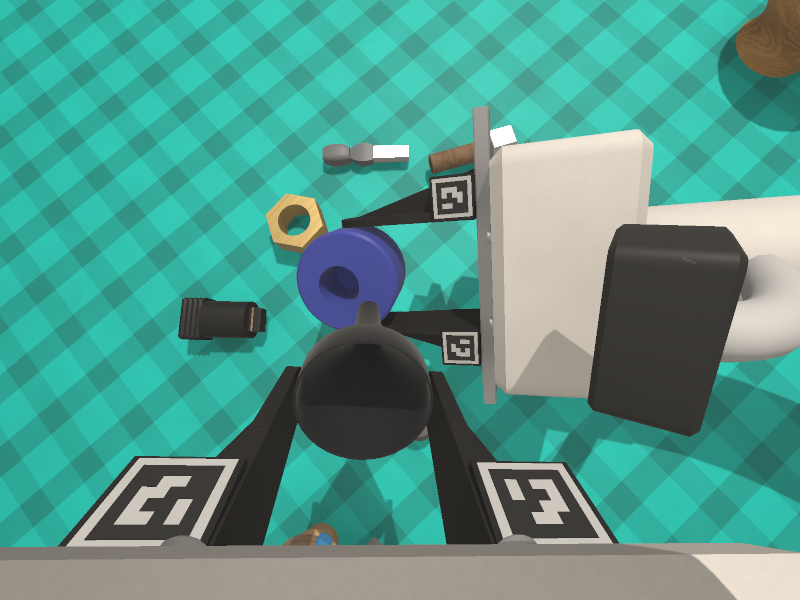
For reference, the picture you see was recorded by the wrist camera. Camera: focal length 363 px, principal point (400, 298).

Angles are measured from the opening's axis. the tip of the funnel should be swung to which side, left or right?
right
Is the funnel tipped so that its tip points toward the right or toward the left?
Its tip points toward the left.
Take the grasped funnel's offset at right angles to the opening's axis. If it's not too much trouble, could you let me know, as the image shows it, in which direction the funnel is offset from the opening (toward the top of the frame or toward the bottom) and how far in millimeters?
Toward the bottom of the frame, 9.5 mm
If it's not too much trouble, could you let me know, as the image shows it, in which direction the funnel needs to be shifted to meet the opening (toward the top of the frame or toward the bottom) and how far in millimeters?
Toward the top of the frame, 9.5 mm
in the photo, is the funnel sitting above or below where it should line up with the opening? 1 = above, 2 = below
2
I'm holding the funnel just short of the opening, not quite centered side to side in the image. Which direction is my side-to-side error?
Rightward.
